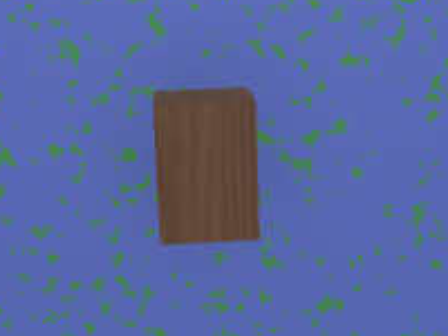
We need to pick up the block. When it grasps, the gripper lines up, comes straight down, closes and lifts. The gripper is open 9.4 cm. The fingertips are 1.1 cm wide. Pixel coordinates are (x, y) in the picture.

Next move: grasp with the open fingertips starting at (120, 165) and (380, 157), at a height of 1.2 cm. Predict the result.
It's held firmly, and lifts cleanly.
